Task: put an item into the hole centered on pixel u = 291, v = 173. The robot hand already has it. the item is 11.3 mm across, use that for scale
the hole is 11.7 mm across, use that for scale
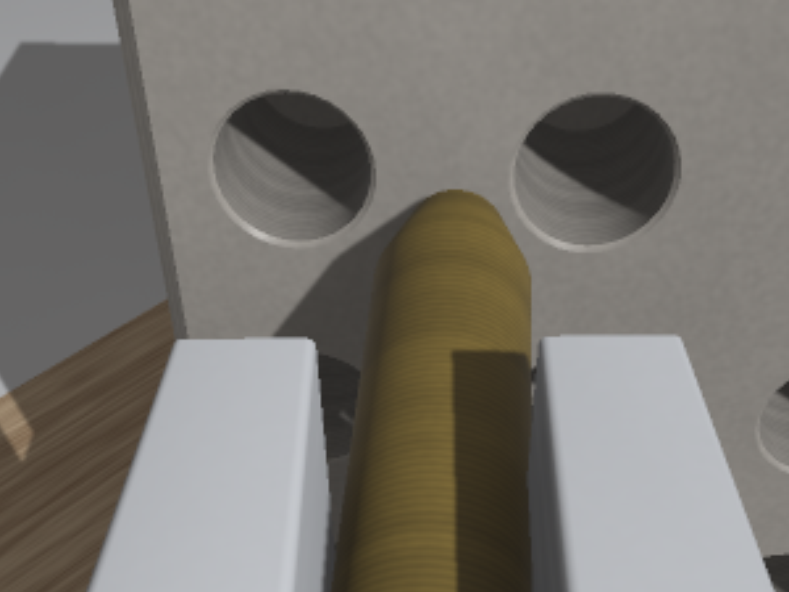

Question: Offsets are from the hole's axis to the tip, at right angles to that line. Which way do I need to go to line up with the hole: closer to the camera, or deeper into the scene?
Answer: Closer to the camera.
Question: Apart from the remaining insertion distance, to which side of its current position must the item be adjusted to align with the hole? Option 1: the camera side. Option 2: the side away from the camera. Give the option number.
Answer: 1
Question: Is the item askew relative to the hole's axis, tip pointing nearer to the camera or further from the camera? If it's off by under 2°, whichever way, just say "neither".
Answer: nearer
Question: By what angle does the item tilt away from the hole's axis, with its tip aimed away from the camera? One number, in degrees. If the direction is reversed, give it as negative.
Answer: -2.9
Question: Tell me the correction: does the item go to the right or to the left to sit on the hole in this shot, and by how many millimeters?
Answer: To the left, 13 millimeters
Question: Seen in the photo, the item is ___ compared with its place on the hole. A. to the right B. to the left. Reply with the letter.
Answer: A
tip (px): [455, 232]
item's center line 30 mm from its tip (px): [436, 523]
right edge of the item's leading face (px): [503, 240]
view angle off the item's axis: 33.4°
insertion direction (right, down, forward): [0.05, -0.73, 0.68]
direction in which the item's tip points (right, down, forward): [0.06, -0.76, 0.64]
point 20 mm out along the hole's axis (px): [254, 331]
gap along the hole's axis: 1 mm
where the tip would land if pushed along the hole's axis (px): [456, 223]
